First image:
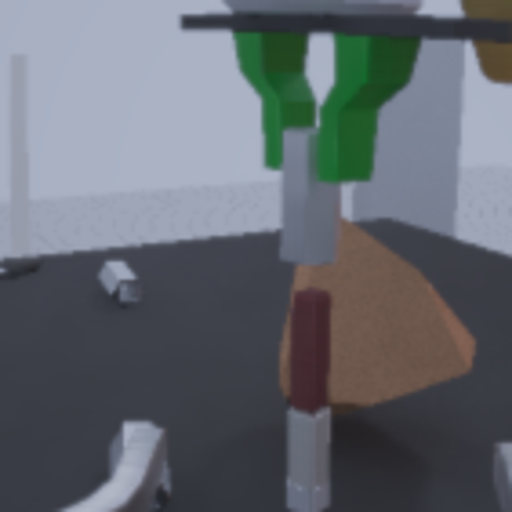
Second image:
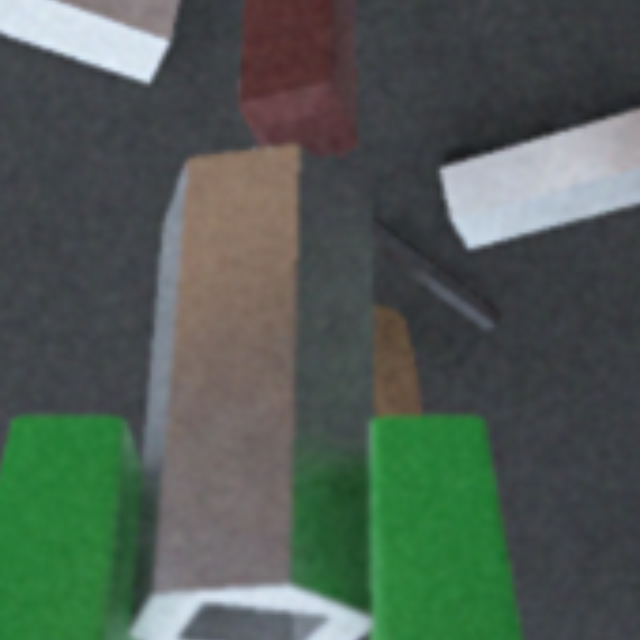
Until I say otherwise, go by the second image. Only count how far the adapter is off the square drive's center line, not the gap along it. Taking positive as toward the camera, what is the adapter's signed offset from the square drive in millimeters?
+1 mm
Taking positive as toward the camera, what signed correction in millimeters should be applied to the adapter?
-1 mm
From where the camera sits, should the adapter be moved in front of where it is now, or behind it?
behind
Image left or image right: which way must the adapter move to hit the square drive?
Image right
